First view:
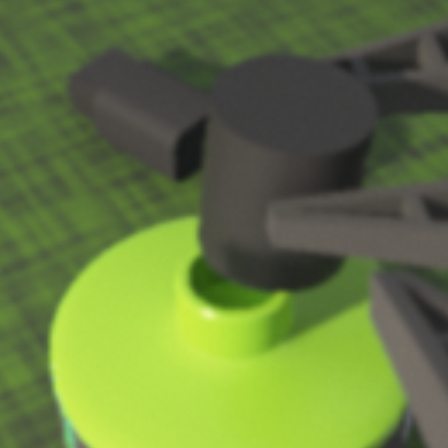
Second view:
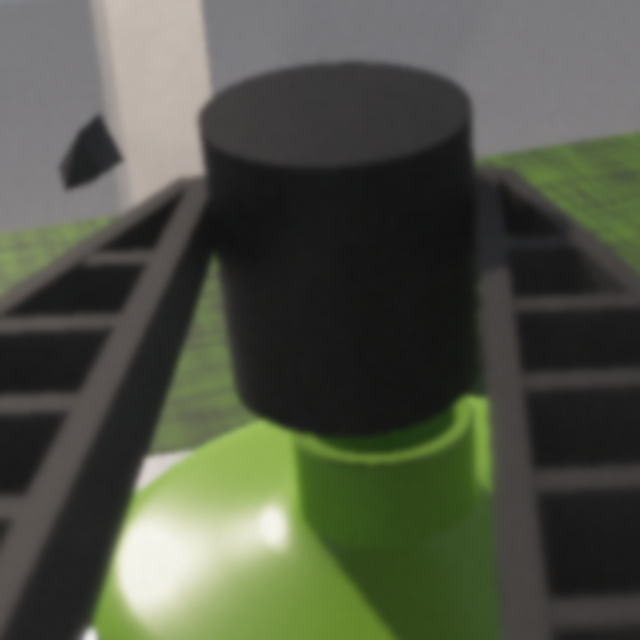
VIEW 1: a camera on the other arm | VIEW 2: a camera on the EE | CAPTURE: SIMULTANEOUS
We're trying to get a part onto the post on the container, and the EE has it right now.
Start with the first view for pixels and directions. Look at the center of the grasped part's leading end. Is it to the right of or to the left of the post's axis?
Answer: right

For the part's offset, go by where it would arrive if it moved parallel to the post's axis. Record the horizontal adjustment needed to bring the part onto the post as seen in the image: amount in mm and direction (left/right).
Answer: 5 mm left

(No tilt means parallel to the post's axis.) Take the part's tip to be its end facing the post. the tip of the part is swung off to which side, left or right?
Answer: left

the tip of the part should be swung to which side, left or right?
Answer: right
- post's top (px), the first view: (235, 275)
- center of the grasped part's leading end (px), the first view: (272, 240)
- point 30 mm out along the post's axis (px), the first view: (236, 119)
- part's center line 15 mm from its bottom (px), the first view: (285, 161)
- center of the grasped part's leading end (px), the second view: (358, 368)
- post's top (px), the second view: (383, 415)
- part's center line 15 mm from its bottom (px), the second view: (346, 222)
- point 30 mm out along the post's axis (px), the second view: (362, 119)
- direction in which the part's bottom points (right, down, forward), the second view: [0.00, 0.87, 0.49]
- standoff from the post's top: 8 mm
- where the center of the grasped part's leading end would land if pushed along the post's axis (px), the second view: (364, 444)
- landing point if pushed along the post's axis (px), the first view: (271, 278)

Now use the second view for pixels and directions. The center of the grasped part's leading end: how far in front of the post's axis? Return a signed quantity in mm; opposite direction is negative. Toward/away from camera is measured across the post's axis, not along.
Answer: 5

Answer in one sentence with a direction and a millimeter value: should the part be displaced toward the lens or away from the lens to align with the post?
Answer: It should be displaced 5 mm away from the lens.
